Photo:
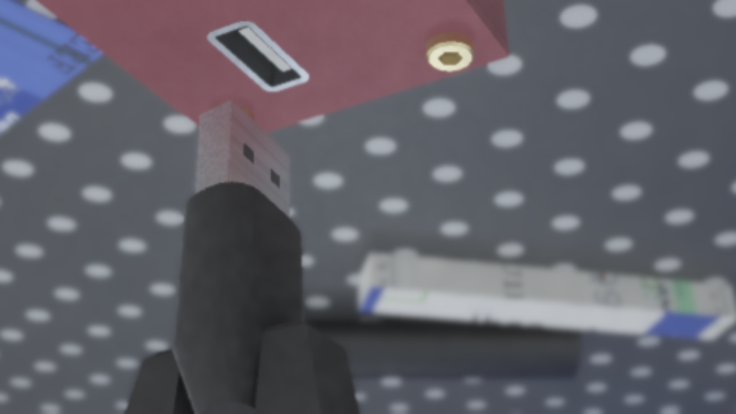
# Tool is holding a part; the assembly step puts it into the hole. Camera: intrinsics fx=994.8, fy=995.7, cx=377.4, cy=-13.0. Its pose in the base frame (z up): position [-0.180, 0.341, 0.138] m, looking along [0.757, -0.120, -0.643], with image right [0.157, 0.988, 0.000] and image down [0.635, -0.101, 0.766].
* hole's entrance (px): (259, 57)
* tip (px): (246, 135)
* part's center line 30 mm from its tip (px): (240, 379)
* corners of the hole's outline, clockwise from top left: (213, 36), (246, 24), (303, 77), (271, 87)
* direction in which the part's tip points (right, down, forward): [-0.09, -0.64, 0.76]
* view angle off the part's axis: 48°
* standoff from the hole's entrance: 10.8 mm
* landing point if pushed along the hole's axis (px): (253, 59)
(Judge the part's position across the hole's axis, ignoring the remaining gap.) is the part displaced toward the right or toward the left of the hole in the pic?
toward the left
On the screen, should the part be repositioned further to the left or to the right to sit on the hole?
It should be repositioned further to the right.
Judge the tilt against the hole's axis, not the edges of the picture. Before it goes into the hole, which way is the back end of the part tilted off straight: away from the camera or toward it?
The back end is tilted 10° toward the camera.
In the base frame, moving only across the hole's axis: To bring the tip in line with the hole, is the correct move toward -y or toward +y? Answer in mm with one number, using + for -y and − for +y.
-0.8
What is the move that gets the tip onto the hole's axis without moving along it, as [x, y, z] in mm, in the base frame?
[-0.2, 0.8, 0.0]
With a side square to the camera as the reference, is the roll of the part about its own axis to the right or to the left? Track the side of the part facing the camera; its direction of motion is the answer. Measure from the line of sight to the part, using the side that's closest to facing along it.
left
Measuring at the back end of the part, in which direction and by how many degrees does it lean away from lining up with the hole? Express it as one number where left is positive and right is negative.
-3°
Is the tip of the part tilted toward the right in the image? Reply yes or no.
no
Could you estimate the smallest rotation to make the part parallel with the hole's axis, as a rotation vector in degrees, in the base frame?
[6, 9, 0]
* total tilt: 11°
